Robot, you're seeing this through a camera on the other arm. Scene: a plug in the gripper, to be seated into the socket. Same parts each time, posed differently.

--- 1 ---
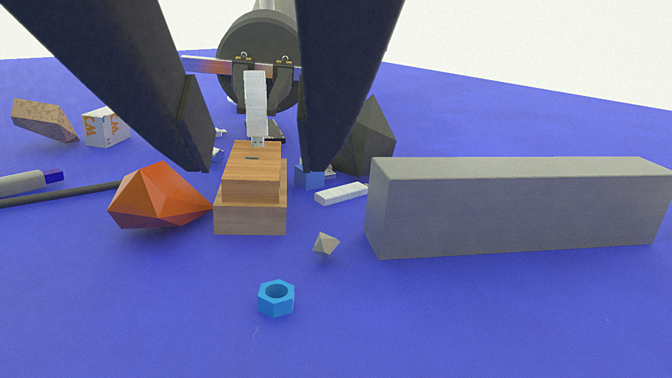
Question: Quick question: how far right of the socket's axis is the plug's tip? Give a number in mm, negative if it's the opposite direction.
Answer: +4.5
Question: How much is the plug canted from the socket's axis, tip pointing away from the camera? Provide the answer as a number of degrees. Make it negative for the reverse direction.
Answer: -13
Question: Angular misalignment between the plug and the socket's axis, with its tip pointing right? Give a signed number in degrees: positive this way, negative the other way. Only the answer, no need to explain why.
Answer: +3
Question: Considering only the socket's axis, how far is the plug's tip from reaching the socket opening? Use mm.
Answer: 7.7 mm

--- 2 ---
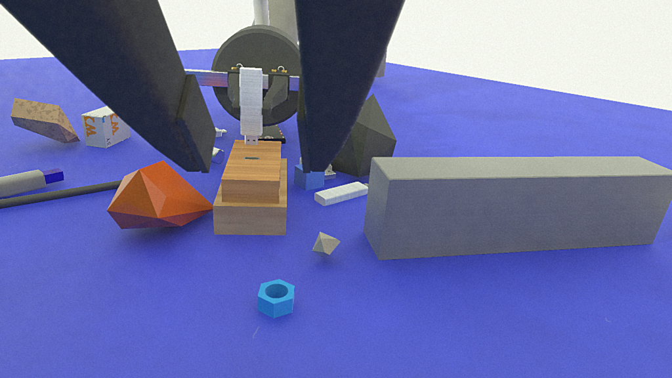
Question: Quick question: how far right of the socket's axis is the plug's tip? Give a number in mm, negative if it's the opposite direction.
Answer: 0.0
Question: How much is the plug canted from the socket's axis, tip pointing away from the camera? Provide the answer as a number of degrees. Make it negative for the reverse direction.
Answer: 0
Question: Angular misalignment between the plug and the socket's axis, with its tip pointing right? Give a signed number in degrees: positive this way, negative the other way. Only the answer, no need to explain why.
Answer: 0
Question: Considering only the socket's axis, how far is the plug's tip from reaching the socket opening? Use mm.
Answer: 9.5 mm

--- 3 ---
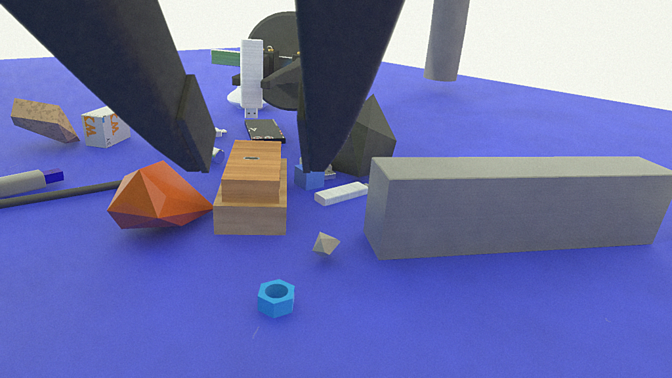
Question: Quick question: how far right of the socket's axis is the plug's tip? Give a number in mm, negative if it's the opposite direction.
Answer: +0.1
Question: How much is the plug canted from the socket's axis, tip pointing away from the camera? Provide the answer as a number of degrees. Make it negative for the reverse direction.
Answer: -1
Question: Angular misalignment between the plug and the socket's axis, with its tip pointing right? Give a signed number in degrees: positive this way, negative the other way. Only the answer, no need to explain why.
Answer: -1
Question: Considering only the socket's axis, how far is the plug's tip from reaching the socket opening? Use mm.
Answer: 25.5 mm

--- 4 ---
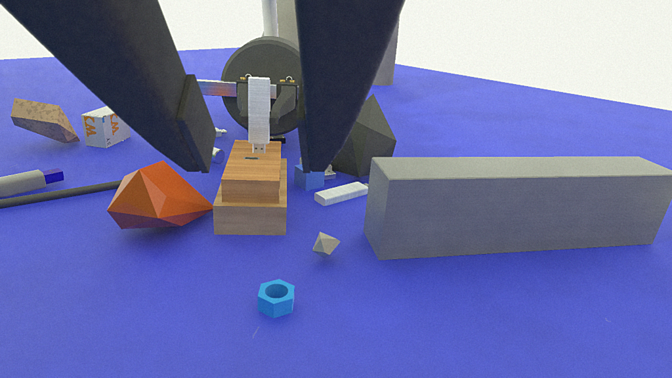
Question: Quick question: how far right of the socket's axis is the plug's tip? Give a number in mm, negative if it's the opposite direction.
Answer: +4.9
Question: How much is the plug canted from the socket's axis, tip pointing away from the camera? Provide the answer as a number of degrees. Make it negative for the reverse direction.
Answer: -1
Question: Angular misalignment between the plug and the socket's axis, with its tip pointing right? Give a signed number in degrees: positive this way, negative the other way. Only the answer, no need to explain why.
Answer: 0
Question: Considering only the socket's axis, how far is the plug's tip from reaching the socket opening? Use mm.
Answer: 3.9 mm

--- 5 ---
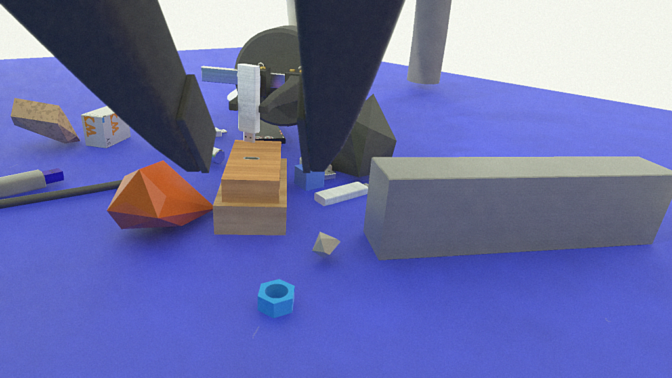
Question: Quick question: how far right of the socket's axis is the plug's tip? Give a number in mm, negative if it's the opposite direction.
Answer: -1.4
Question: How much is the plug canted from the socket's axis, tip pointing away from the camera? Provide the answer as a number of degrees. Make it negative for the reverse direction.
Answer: 0
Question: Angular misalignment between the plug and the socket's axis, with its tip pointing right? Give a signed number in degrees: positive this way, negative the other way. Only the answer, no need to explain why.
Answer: 0
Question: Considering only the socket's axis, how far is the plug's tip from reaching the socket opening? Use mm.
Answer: 11.4 mm

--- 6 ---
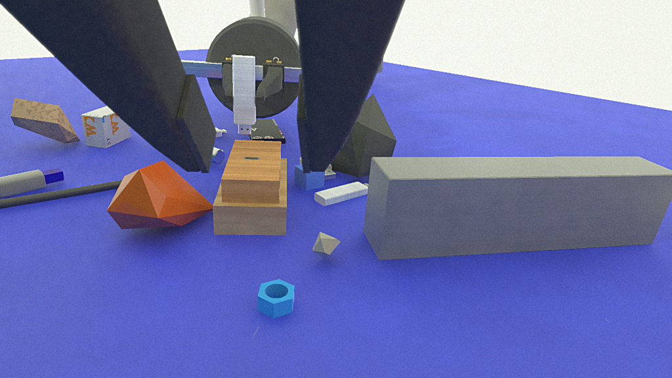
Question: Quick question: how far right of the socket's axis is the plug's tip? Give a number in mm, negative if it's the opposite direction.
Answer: -4.1
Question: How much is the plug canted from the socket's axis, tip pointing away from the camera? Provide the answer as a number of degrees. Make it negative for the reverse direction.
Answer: 0
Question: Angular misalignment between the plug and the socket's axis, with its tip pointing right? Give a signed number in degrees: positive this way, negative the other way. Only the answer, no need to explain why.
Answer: 0
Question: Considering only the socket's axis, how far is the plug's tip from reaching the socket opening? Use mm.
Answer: 16.1 mm

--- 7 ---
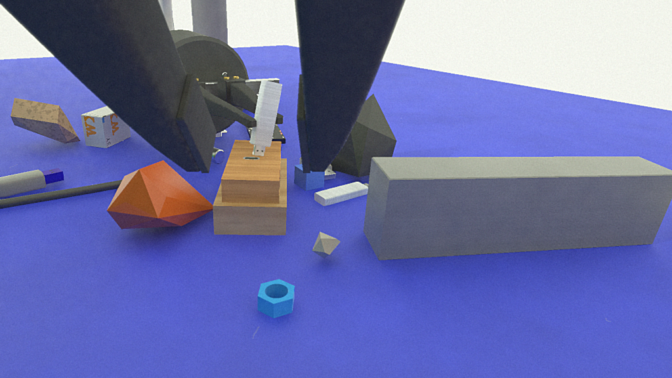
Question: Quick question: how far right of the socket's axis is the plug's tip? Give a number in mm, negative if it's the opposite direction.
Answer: +4.3
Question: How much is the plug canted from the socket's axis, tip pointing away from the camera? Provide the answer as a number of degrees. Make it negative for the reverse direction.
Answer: -11
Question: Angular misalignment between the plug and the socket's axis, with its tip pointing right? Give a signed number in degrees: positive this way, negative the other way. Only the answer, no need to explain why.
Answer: -11
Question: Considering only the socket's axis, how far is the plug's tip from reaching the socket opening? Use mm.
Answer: 2.1 mm

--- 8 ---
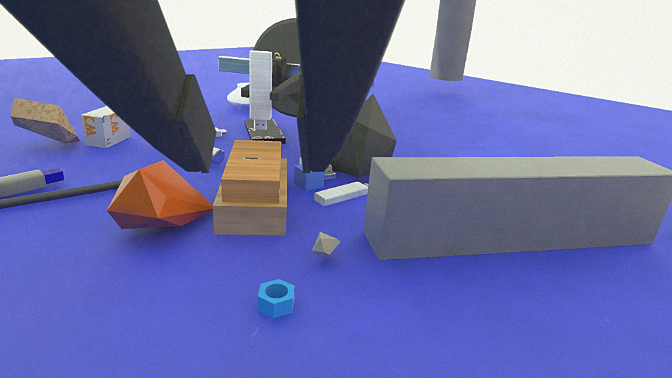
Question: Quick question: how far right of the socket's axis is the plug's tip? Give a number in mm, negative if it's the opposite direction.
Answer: +5.8
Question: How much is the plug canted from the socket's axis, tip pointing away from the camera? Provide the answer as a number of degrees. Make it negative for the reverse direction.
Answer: 0
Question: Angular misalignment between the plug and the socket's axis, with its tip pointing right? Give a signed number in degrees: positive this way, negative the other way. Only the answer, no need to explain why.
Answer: 0
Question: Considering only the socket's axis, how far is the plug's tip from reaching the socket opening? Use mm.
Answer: 19.3 mm
